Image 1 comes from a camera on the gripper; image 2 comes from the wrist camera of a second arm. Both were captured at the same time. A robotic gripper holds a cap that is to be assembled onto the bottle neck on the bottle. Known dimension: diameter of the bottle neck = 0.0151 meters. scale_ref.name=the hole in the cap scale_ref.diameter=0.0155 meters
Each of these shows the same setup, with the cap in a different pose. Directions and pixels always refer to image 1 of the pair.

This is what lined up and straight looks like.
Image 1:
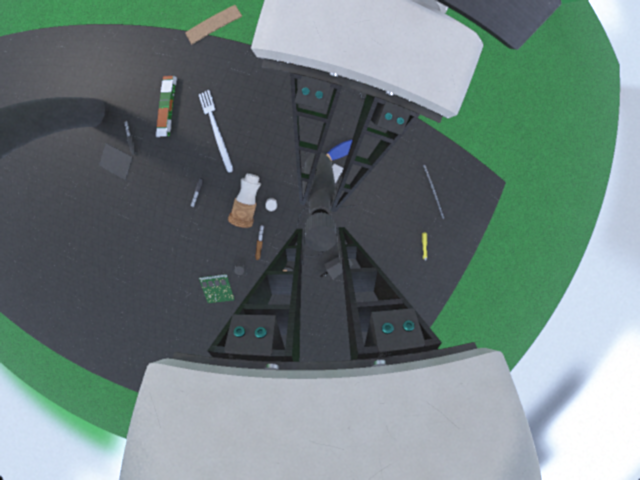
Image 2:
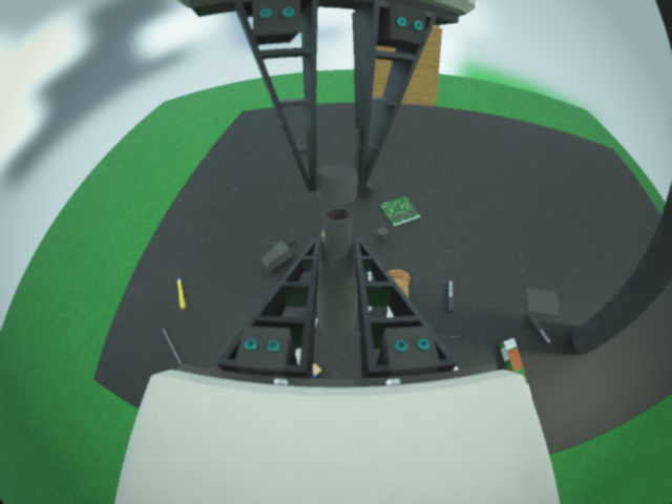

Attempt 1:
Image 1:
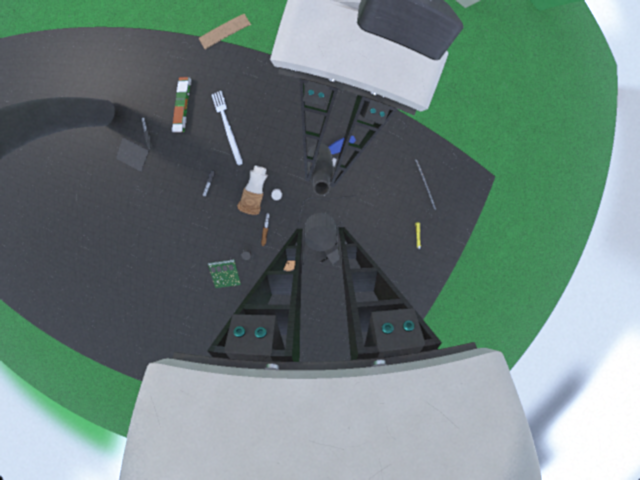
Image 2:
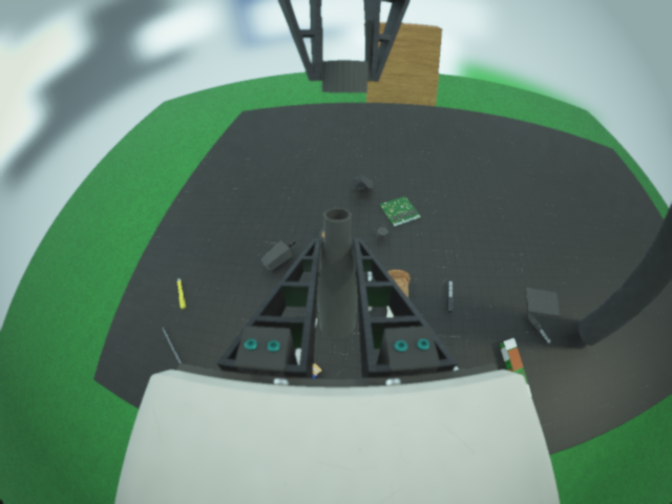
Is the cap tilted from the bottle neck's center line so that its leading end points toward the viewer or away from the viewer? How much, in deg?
0 deg

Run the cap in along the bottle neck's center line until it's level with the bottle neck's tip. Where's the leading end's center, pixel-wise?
(319, 183)
